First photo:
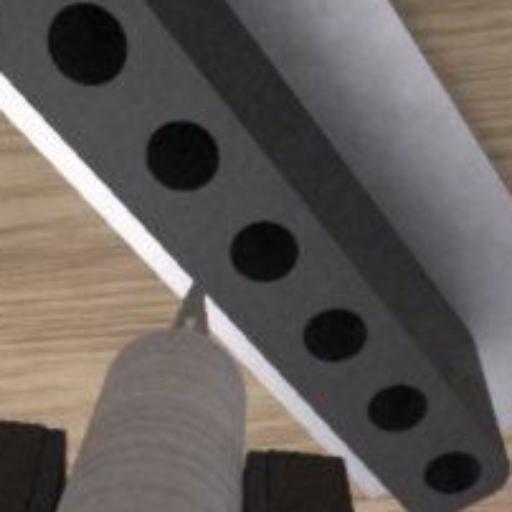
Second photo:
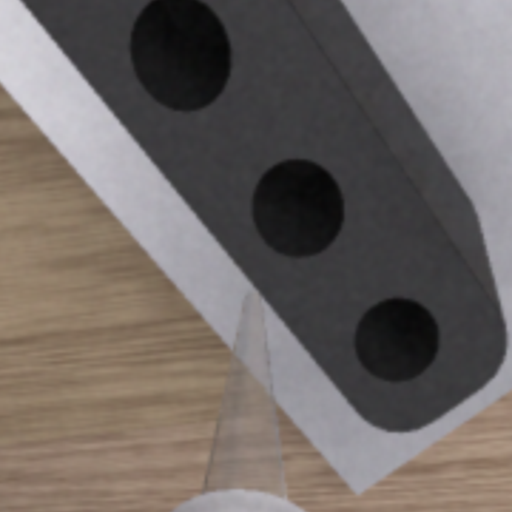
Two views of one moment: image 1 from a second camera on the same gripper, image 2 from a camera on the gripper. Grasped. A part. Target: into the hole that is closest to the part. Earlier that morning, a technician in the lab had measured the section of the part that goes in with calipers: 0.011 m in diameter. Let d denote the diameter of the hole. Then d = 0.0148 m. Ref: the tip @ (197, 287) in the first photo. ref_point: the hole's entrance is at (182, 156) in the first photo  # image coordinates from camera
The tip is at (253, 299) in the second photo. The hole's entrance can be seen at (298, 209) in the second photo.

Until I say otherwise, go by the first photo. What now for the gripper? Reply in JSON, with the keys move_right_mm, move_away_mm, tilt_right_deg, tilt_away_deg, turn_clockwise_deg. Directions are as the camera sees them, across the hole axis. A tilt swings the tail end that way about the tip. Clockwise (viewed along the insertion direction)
{"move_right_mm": -4.7, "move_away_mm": -2.3, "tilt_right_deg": 3, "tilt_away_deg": 13, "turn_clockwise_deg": 0}
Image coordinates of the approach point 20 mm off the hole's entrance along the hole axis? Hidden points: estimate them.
(177, 205)
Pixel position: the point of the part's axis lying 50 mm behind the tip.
(171, 415)
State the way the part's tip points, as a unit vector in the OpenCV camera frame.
[0.02, -0.51, 0.86]
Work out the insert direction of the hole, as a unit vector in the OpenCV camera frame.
[0.00, -0.70, 0.72]
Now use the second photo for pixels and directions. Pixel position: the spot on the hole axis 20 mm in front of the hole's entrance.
(293, 255)
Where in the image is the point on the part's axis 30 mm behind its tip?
(245, 461)
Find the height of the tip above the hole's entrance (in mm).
43.4 mm
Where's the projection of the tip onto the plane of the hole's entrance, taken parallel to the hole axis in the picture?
(269, 190)
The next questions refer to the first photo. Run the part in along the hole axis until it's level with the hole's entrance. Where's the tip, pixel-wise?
(205, 170)
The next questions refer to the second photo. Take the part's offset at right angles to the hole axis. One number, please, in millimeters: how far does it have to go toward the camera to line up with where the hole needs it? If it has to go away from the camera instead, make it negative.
-2.1 mm
